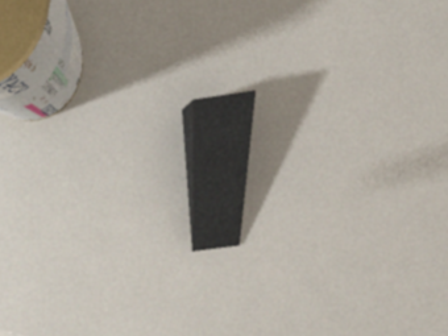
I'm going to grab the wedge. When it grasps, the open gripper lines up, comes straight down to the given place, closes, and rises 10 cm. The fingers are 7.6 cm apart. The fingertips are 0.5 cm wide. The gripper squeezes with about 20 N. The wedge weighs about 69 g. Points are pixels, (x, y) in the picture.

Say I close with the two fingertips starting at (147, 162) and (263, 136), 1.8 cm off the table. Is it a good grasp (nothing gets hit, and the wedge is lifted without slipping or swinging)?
Yes.
